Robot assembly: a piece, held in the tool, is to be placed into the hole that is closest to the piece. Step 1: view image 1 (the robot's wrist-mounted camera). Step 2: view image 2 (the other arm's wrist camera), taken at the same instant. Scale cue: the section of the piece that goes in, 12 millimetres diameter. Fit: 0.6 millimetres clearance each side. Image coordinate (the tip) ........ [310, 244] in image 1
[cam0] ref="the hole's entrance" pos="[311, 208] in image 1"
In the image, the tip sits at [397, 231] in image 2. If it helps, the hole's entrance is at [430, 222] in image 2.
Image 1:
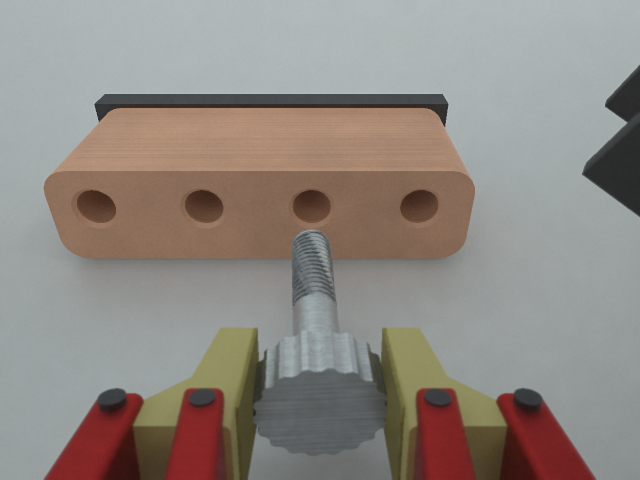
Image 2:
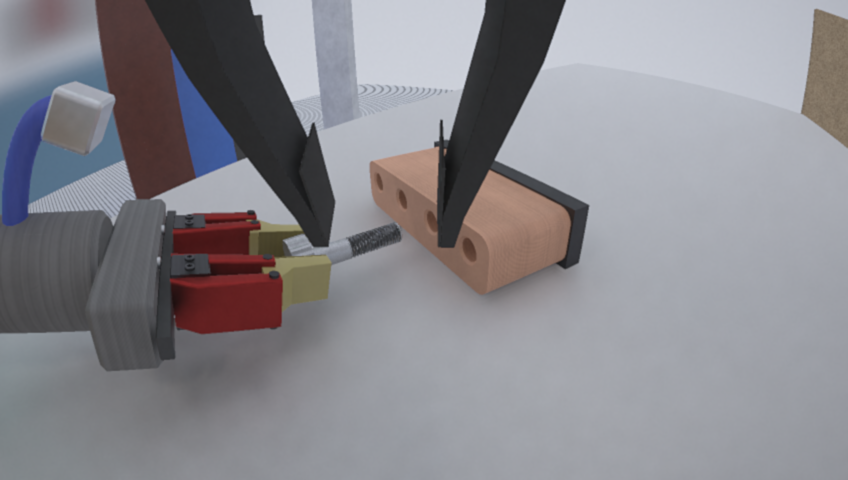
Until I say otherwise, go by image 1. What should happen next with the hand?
Swing the piece's back end 3° left, pivoting on its tip. Then push it straight in.
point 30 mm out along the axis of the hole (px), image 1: [310, 261]
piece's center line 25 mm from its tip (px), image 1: [314, 297]
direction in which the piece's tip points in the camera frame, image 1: [-0.05, -0.56, 0.82]
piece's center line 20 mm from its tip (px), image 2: [365, 242]
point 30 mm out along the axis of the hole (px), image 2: [384, 236]
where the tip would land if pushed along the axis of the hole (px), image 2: [430, 221]
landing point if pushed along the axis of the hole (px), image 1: [311, 208]
